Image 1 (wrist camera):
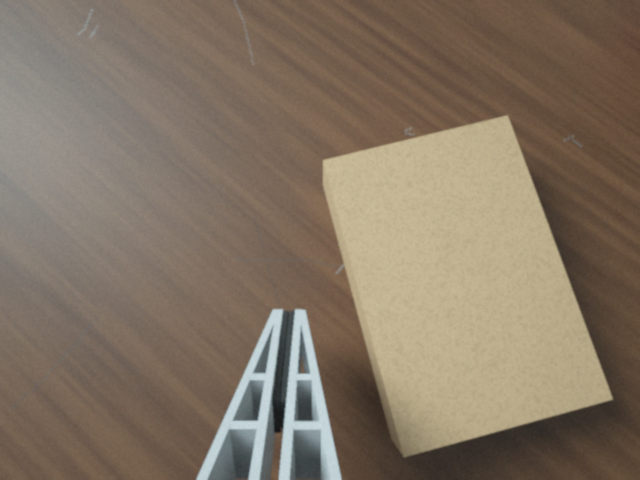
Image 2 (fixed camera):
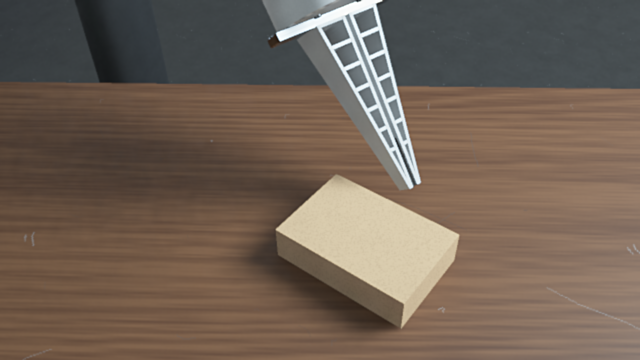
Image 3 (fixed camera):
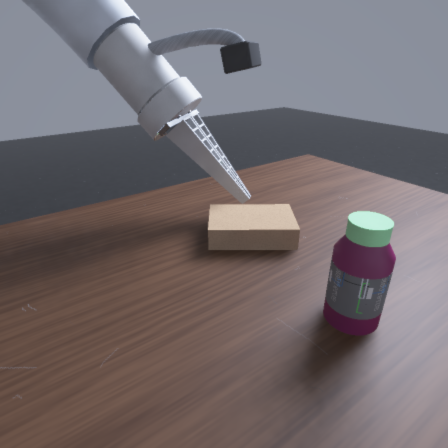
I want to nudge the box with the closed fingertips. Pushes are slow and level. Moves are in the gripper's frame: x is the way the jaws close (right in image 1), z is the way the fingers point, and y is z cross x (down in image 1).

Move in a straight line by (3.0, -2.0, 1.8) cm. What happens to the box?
It slides, and turns clockwise by about 15° (seen from above).

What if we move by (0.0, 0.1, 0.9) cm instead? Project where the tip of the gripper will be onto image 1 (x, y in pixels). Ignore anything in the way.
(291, 309)
